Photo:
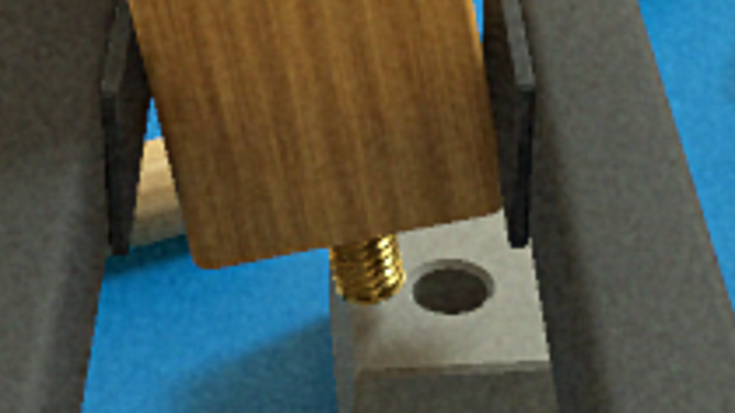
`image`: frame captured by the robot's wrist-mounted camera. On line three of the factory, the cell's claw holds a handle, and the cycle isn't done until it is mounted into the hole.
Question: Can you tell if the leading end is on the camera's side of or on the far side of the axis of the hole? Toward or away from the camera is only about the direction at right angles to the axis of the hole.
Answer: camera's side

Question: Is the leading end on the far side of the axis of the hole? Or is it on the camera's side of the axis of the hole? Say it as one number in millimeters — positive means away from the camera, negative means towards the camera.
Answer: -3.0

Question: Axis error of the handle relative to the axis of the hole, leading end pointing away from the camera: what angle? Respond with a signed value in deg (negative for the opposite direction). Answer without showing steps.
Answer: 0

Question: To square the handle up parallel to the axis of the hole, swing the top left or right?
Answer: right

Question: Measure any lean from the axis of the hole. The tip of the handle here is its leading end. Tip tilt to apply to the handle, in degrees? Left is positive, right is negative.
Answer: +10°

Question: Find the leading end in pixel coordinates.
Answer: (371, 284)

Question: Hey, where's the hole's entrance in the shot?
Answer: (450, 286)

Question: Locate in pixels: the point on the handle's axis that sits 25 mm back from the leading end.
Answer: (316, 28)

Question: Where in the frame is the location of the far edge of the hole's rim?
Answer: (449, 262)

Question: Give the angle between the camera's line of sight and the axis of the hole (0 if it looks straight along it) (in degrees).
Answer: 53°

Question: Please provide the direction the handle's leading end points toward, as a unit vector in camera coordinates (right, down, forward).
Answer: [0.15, 0.90, 0.41]

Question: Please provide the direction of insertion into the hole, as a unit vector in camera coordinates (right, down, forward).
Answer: [-0.03, 0.91, 0.41]

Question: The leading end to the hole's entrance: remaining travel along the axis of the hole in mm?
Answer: 2.3 mm

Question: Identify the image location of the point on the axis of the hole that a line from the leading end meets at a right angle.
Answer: (450, 264)

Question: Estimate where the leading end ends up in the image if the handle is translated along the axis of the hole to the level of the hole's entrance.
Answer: (371, 307)

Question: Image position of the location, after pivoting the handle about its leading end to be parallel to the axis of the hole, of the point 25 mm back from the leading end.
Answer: (373, 25)
